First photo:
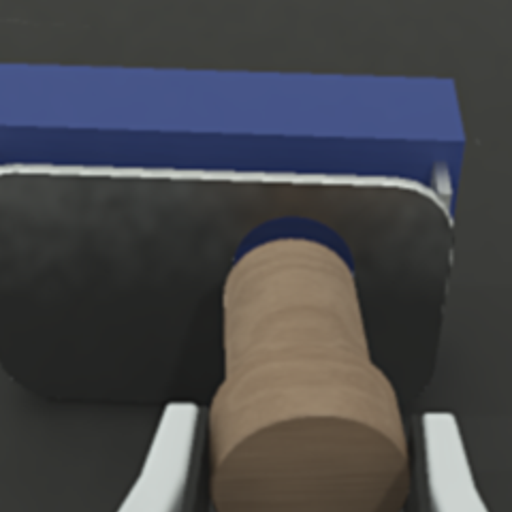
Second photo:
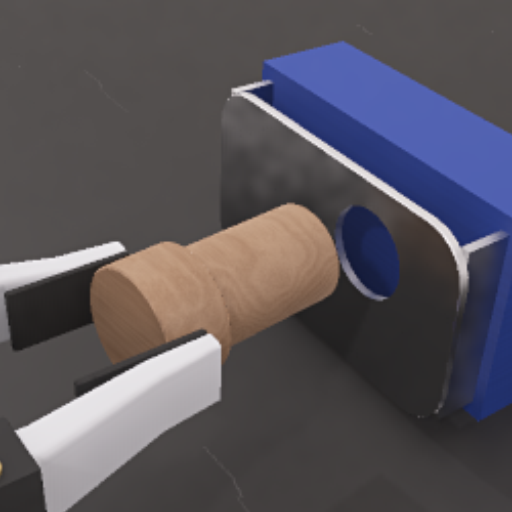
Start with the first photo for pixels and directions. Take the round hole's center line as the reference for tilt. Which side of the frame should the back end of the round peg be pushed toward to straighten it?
Left
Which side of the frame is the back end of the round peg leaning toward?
Right
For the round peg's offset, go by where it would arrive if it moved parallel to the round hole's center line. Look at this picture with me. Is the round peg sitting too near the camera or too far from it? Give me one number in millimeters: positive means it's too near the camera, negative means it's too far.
+9.3 mm
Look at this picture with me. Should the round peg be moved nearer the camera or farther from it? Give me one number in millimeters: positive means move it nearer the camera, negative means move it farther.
-9.3 mm
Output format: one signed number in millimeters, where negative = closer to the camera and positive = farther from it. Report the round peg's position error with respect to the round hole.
-9.3
